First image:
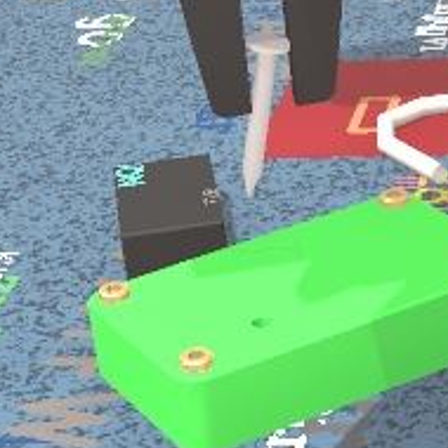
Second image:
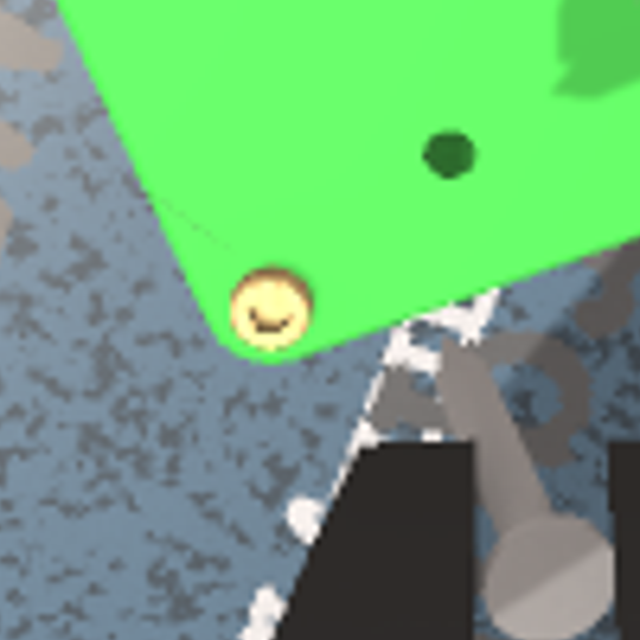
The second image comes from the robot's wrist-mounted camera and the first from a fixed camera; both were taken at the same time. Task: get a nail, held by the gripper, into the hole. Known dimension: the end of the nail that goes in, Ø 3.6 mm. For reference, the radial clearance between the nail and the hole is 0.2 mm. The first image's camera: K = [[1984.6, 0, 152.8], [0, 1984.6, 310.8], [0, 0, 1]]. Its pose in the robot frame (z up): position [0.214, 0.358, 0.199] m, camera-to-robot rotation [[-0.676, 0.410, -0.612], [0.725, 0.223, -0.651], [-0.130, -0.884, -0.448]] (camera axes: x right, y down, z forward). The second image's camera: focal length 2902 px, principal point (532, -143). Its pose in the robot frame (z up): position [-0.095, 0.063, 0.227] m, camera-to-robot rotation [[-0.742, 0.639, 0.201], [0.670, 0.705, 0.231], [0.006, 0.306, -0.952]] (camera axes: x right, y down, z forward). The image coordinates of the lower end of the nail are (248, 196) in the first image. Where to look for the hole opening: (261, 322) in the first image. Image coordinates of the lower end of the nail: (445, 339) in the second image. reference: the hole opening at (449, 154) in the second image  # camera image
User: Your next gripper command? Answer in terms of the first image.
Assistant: Tilt the nail's rear end 13 degrees left, pivoting on its tip. Move the nail 2 mm to the far side. Then guide it straight in.
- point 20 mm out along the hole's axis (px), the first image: (250, 228)
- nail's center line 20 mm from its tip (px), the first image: (261, 95)
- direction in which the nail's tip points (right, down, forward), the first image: [-0.10, 0.89, 0.45]
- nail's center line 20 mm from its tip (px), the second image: (512, 492)
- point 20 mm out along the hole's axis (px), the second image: (443, 270)
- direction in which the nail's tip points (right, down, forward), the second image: [-0.23, -0.31, 0.92]
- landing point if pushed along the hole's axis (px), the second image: (453, 173)
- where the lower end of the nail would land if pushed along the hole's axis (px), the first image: (264, 326)
